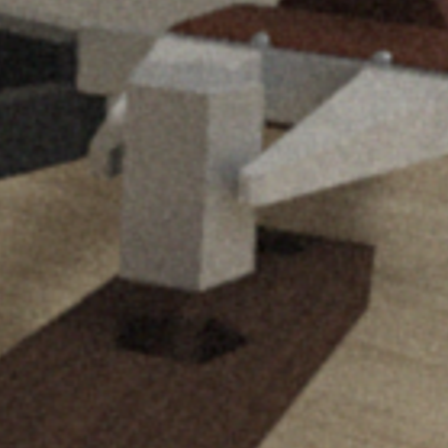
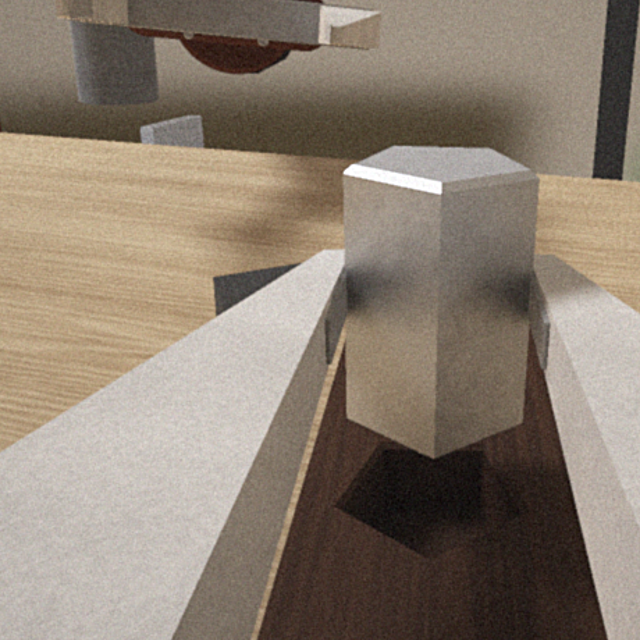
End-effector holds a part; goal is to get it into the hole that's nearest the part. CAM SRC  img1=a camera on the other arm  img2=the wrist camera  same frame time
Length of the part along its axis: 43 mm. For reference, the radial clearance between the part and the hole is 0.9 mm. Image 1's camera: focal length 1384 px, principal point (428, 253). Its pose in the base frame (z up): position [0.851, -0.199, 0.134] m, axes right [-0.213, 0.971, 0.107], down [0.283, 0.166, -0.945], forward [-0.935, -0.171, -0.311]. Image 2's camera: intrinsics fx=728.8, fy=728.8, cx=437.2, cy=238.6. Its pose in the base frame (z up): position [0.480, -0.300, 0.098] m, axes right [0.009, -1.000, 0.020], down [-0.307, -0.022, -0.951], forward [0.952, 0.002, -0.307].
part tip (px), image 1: (181, 271)
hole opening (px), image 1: (179, 334)
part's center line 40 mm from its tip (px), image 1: (190, 86)
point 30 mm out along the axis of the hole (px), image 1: (186, 201)
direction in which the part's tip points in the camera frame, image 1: [-0.10, 0.95, 0.31]
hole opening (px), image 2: (432, 488)
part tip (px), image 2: (434, 411)
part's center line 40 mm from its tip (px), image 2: (441, 179)
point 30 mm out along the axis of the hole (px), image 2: (436, 330)
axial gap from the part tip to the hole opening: 15 mm
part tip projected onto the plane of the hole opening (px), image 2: (433, 485)
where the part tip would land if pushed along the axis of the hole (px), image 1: (177, 335)
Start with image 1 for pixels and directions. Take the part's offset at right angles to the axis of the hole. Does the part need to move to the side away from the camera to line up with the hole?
Yes
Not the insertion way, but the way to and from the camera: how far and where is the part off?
1 mm too close to the camera
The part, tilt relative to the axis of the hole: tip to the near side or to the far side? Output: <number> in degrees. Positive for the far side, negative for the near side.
0
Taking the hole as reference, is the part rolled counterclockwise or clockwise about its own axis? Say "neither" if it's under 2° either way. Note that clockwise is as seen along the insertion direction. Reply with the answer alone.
neither
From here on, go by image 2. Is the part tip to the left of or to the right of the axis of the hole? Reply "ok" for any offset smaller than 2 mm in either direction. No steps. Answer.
ok
